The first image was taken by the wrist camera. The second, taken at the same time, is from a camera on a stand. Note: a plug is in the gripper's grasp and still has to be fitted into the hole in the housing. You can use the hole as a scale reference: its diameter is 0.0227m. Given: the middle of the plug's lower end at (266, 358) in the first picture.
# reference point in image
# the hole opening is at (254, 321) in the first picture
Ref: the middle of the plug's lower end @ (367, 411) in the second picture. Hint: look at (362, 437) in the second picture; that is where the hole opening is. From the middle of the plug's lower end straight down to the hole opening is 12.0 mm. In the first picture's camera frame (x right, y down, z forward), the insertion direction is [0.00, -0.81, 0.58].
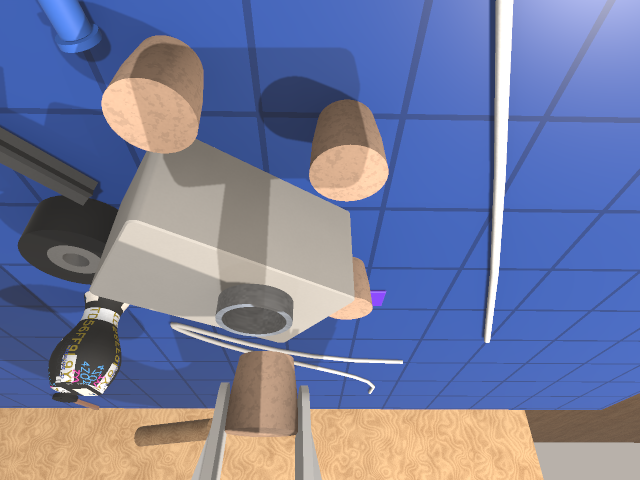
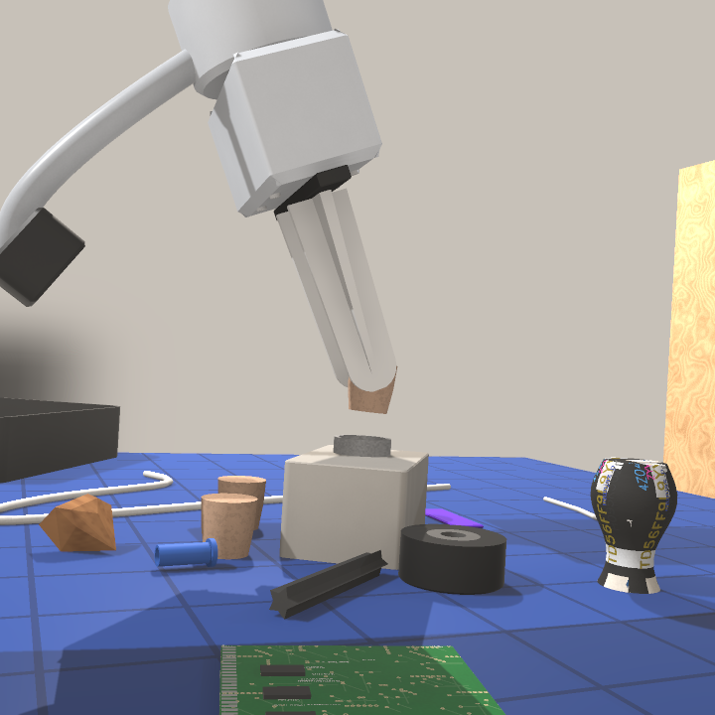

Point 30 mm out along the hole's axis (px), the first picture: (245, 410)
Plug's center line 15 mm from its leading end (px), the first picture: (263, 404)
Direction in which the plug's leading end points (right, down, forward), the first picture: [0.00, -0.85, 0.53]
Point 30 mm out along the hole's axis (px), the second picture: (366, 373)
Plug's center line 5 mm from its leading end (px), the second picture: (368, 401)
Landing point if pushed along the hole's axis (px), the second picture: (366, 436)
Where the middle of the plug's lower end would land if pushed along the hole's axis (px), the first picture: (269, 326)
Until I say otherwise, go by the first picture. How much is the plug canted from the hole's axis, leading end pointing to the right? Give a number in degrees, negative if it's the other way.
0
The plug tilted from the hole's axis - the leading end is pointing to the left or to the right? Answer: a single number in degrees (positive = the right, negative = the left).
0
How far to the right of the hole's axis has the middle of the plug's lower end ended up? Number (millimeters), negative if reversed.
5.4
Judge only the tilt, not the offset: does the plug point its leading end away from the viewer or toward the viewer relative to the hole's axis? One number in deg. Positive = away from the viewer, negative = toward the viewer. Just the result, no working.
-4
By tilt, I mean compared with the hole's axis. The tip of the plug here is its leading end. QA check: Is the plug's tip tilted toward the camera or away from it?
The tip is tilted 4° toward the camera.
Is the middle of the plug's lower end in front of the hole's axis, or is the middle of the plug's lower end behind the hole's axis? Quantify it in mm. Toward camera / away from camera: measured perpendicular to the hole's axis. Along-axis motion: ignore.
3.2 mm behind
